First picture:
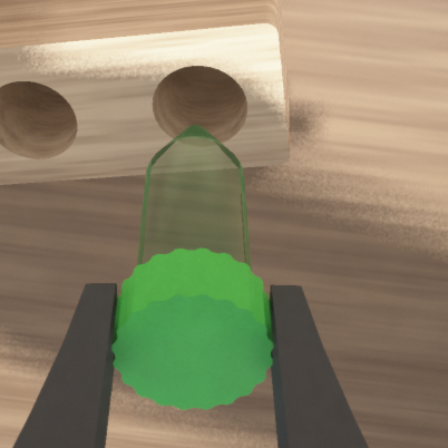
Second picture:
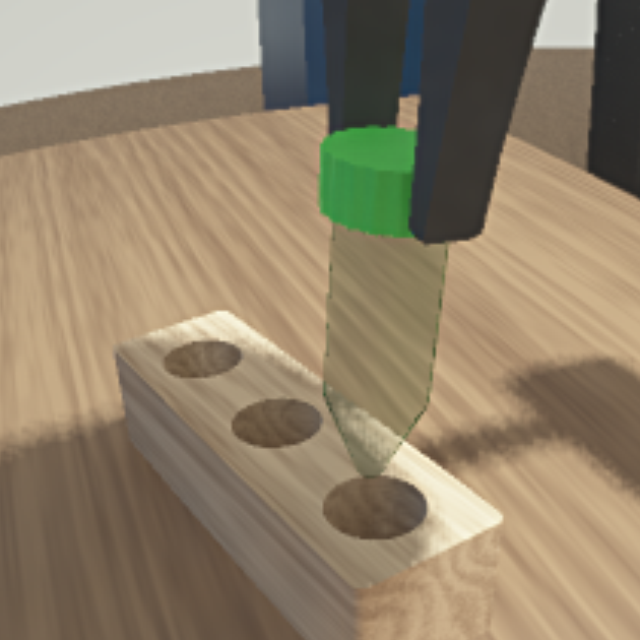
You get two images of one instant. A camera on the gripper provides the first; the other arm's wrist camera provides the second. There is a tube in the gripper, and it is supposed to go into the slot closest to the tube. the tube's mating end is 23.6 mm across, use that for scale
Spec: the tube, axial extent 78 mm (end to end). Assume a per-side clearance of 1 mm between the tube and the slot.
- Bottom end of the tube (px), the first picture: (195, 134)
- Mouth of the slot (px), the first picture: (199, 107)
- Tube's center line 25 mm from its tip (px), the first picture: (194, 189)
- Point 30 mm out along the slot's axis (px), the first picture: (190, 174)
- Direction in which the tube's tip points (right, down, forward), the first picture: [0.00, -0.56, 0.83]
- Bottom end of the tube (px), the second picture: (369, 470)
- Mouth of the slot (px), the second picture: (375, 506)
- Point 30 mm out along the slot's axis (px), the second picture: (374, 400)
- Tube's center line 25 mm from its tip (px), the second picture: (377, 380)
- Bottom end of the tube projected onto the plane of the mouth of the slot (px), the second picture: (369, 507)
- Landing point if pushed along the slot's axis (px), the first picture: (198, 111)

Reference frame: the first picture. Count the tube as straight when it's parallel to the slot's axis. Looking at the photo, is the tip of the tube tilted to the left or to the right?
To the left.

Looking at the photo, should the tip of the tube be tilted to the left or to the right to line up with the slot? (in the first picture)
To the right.

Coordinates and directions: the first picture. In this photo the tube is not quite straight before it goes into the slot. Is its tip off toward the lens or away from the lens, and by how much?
Away from the lens, 3.7°

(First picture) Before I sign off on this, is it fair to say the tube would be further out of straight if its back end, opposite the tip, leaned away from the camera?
No

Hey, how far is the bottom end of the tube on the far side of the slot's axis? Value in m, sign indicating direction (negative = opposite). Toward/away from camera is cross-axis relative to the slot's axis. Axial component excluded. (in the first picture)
0.0014

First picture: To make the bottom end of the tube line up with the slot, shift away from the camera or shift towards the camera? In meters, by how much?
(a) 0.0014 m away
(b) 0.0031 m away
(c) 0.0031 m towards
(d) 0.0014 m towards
d
